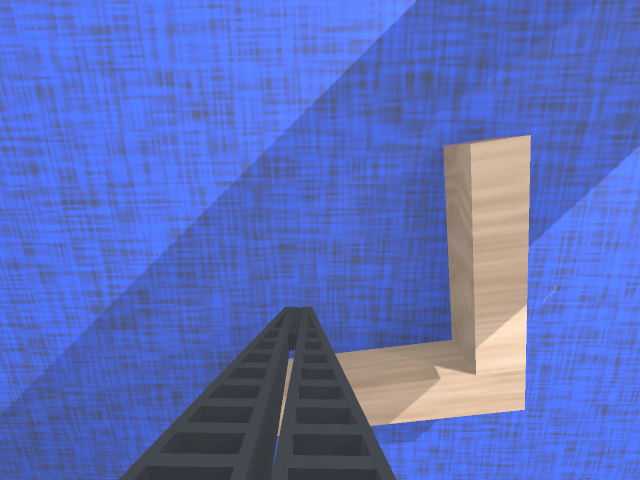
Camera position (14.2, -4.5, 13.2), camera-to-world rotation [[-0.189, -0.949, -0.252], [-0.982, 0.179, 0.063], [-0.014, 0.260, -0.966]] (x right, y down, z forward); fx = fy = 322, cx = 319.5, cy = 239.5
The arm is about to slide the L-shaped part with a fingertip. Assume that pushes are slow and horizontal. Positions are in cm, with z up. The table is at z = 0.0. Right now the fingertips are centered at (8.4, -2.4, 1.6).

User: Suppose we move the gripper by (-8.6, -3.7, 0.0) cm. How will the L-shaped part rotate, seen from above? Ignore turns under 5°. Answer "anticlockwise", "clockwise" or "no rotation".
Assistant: anticlockwise
